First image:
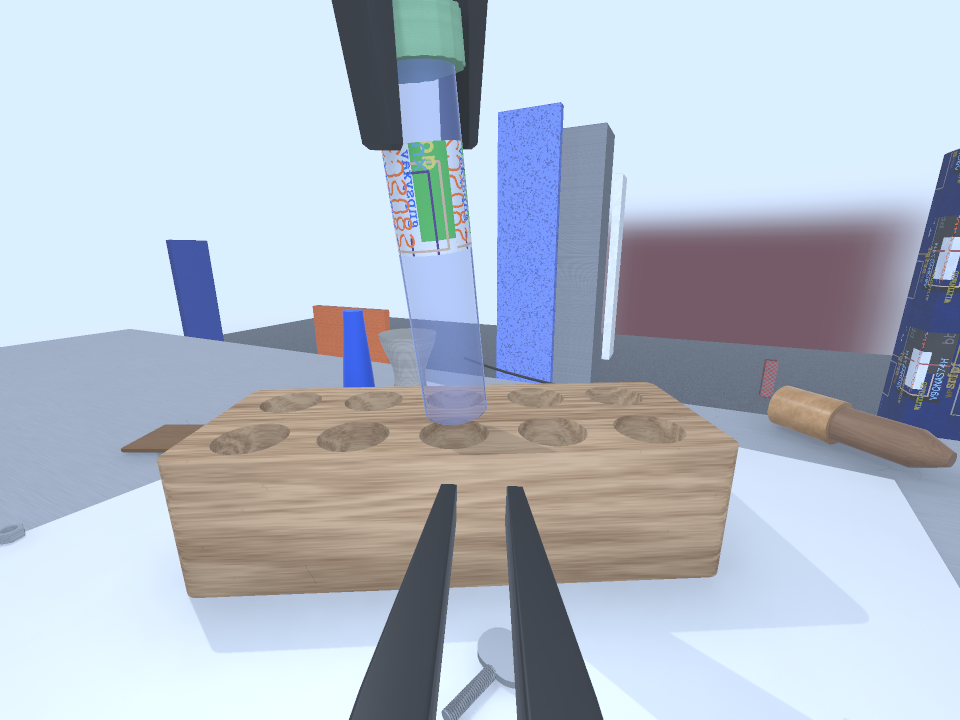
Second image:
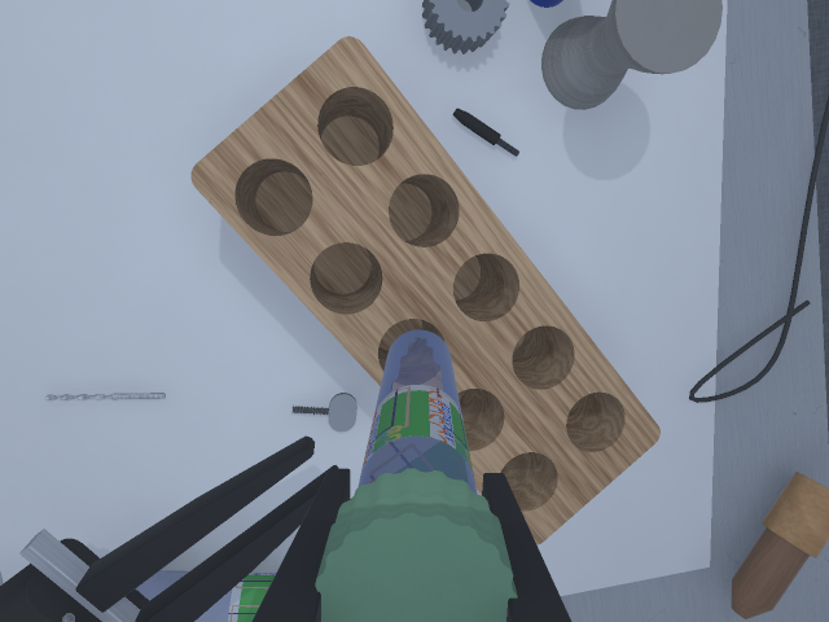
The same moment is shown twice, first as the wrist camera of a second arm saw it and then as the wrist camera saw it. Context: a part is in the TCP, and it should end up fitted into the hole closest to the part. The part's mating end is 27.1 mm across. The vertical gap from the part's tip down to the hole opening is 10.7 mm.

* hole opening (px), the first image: (454, 433)
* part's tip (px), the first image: (456, 409)
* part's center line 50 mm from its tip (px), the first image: (441, 298)
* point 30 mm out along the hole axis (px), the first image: (452, 367)
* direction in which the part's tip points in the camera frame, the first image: [0.09, 0.91, 0.40]
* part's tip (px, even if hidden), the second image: (419, 360)
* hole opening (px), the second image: (412, 352)
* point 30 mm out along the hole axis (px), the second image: (424, 371)
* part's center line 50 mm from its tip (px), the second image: (418, 404)
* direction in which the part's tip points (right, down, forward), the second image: [0.01, -0.20, 0.98]
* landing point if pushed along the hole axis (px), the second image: (415, 353)
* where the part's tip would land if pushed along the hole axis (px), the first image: (456, 432)
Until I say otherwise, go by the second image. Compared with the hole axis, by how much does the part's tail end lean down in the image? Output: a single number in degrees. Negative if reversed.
1.5
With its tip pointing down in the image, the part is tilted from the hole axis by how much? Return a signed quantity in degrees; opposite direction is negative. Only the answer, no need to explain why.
-1.5
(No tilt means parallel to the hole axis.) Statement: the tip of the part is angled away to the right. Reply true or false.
true
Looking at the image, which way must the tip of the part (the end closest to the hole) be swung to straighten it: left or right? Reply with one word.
left
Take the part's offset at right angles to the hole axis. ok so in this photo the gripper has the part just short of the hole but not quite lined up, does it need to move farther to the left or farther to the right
farther to the left
